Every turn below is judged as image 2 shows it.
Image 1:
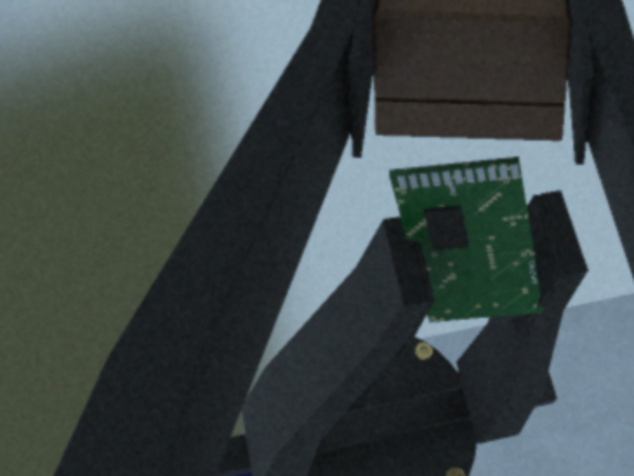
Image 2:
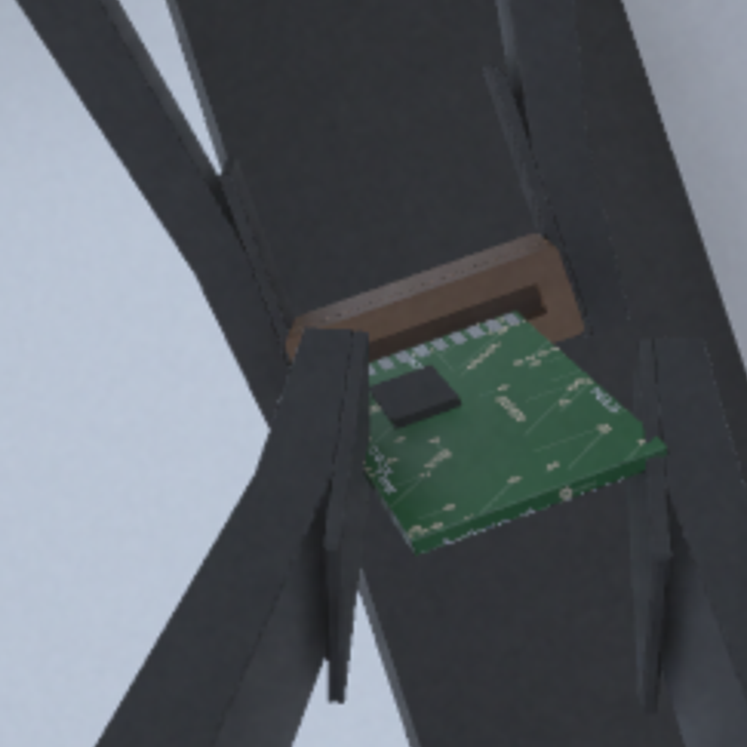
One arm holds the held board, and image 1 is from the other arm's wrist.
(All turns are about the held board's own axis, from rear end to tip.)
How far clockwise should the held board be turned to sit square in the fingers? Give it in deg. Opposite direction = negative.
17
